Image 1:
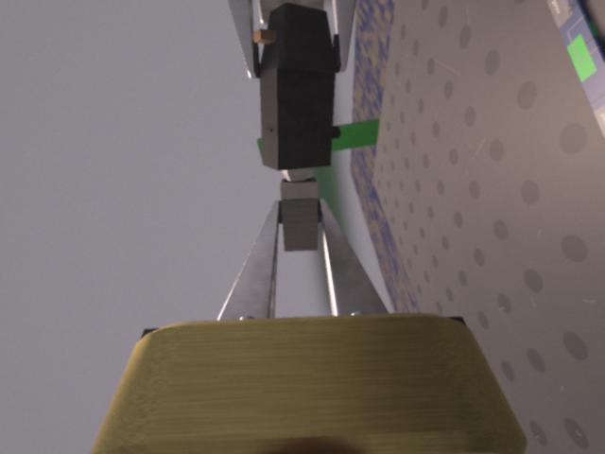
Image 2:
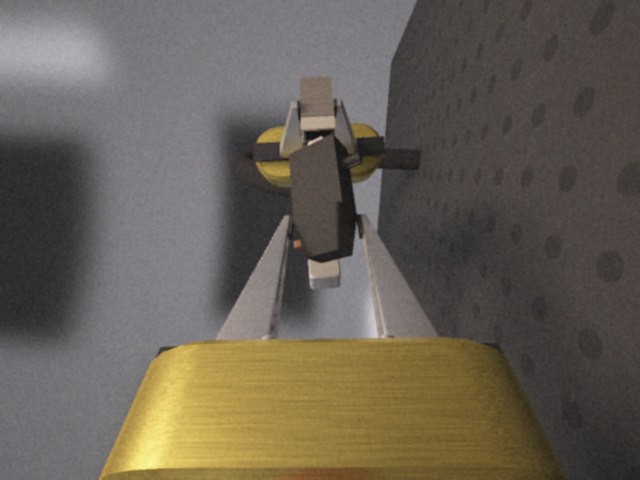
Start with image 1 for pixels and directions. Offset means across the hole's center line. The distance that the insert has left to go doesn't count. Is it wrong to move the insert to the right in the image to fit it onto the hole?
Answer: No

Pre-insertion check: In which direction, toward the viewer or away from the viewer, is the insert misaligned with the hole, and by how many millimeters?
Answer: Toward the viewer, 3.7 mm

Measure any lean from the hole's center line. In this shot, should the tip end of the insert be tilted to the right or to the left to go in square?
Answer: It should be tilted to the right.

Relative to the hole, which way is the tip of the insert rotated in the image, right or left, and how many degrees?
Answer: Left, 3 degrees
